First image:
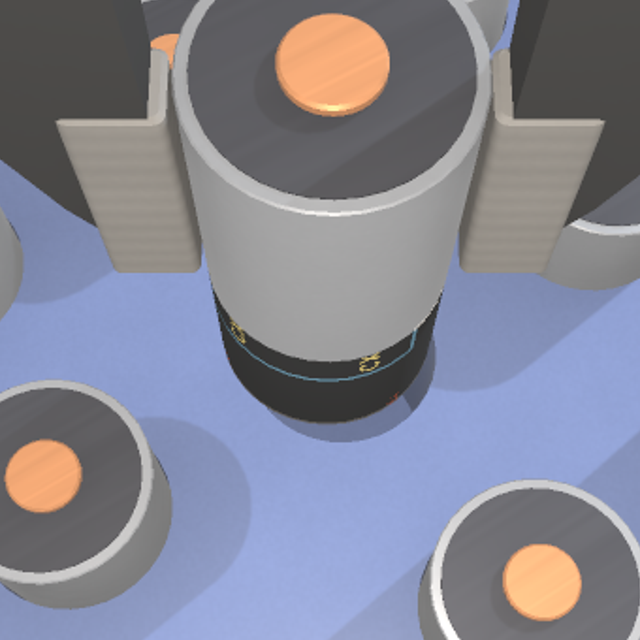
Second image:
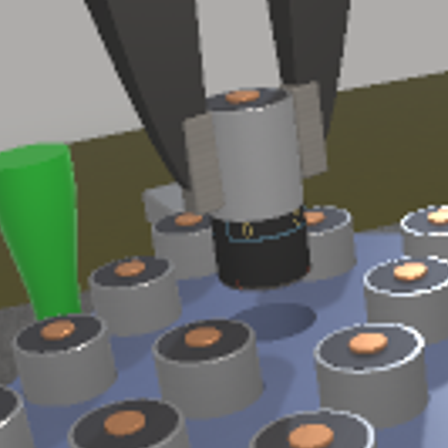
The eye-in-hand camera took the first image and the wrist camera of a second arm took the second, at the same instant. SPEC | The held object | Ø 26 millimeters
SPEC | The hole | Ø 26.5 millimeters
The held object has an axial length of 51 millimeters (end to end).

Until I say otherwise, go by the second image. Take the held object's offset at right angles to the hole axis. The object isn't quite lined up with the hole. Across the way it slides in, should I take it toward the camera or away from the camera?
away
